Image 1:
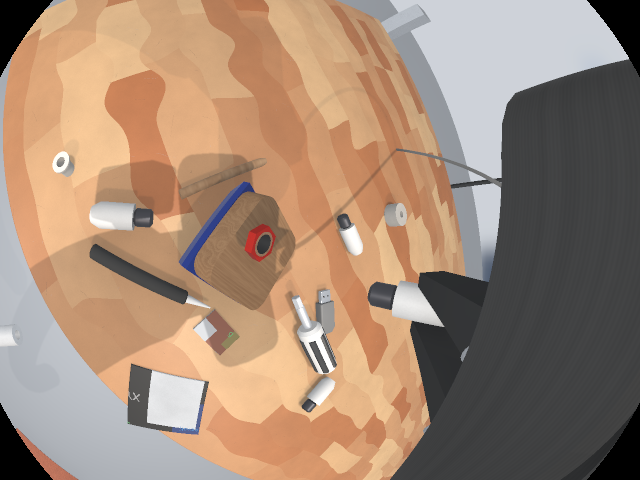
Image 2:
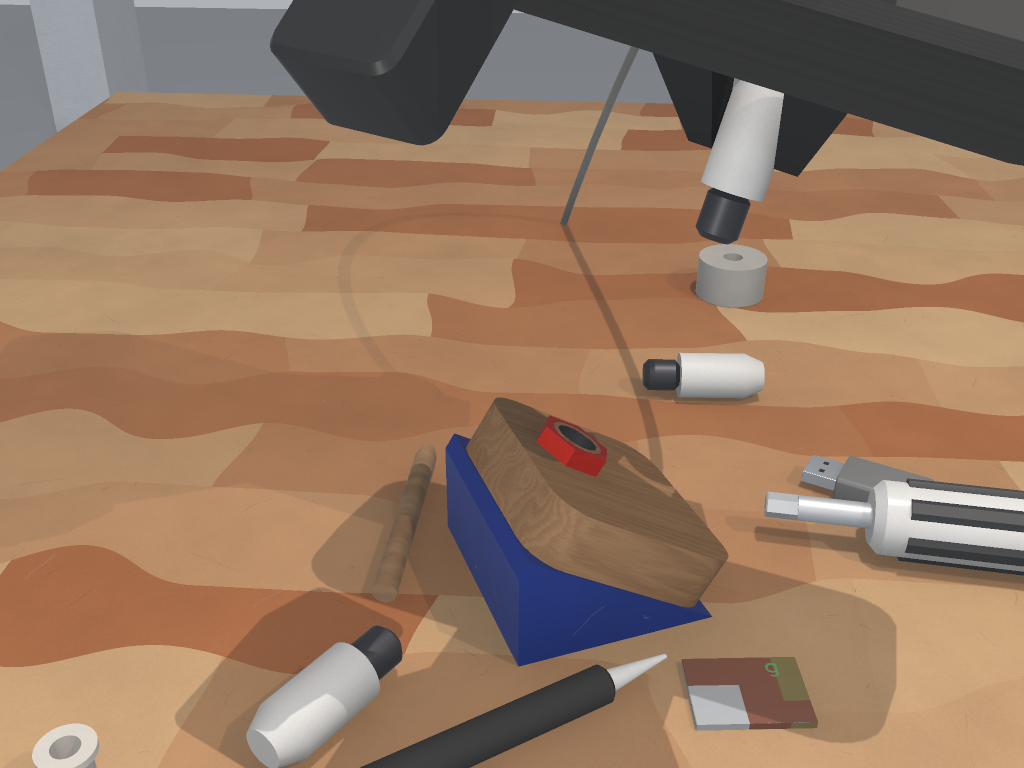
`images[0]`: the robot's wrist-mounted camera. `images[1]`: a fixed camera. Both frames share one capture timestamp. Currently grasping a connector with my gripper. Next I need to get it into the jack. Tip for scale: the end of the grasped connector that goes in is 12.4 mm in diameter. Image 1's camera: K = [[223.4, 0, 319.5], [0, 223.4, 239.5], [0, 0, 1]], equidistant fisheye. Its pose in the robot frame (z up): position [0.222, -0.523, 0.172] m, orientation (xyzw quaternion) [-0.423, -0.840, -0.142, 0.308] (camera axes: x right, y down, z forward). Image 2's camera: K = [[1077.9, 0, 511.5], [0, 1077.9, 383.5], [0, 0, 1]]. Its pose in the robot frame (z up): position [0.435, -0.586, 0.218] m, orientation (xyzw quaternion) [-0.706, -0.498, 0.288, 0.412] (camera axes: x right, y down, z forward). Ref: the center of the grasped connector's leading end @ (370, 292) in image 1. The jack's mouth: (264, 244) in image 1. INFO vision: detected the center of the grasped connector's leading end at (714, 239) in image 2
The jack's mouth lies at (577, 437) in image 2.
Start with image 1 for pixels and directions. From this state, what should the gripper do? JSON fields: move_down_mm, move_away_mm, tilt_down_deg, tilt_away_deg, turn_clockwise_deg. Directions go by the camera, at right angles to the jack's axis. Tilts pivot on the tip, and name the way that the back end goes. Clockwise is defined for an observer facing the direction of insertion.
{"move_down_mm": -3.2, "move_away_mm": -0.3, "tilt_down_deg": 8, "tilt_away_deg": 11, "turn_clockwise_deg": 0}
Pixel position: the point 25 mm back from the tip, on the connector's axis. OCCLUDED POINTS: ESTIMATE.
(419, 302)
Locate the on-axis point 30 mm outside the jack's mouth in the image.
(304, 260)
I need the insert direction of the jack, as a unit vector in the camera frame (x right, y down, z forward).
[-0.87, -0.30, 0.40]
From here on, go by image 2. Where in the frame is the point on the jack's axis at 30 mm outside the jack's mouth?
(630, 354)
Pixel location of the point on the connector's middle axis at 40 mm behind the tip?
(765, 97)
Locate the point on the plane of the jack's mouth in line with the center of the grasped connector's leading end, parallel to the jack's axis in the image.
(584, 444)
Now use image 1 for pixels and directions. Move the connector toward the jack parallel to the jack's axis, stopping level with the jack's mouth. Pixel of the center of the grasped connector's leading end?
(262, 249)
